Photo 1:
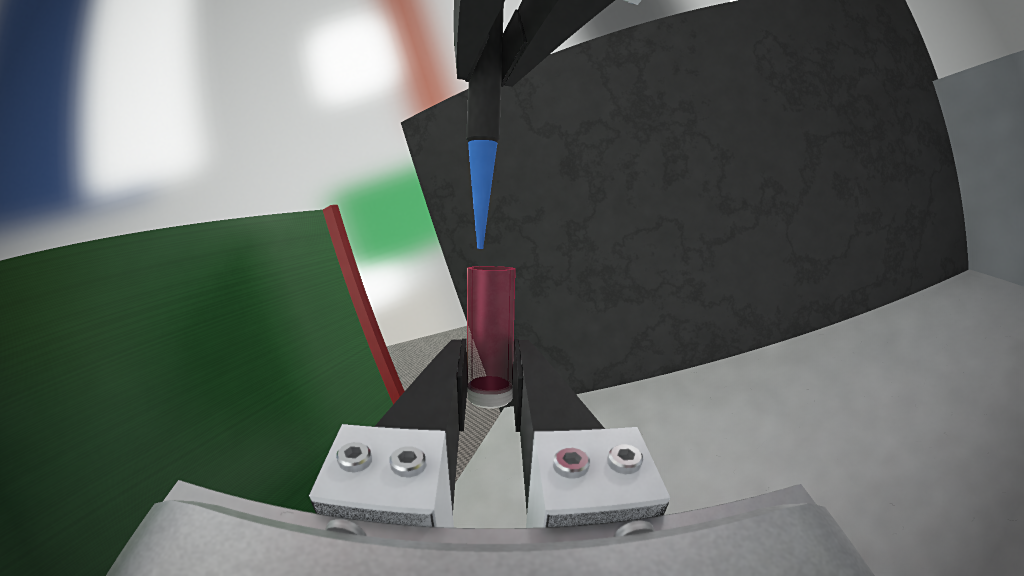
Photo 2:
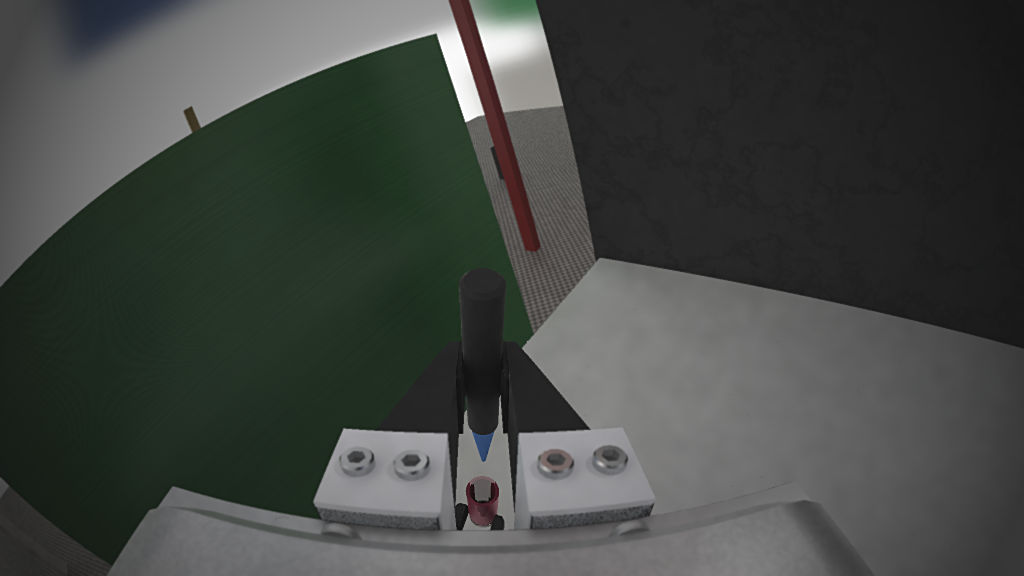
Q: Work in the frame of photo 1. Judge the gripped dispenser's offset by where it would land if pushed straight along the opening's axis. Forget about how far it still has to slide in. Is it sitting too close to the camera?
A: No
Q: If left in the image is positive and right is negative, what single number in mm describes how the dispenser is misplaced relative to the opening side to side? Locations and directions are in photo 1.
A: +3.0 mm
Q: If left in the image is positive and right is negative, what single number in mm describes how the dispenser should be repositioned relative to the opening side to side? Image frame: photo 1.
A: -3.0 mm
